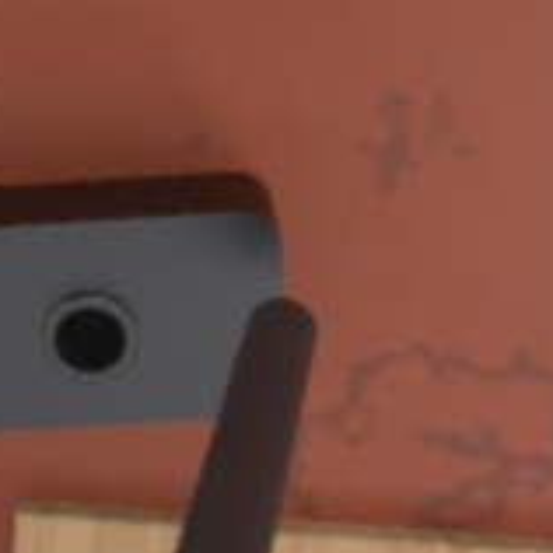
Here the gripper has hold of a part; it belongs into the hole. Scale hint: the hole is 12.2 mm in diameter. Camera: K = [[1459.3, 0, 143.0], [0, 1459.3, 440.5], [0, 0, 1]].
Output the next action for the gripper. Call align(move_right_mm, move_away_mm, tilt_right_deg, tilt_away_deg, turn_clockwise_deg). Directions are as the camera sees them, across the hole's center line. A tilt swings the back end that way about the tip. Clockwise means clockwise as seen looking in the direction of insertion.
align(-30.2, 8.3, 11, 1, 0)
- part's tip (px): [281, 330]
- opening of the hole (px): [90, 340]
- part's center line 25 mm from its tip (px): [262, 406]
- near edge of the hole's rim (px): [87, 306]
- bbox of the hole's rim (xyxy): [53, 306, 127, 373]
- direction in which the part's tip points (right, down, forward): [0.19, -0.48, 0.86]
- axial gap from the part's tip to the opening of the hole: 18.2 mm
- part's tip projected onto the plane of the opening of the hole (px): [272, 283]
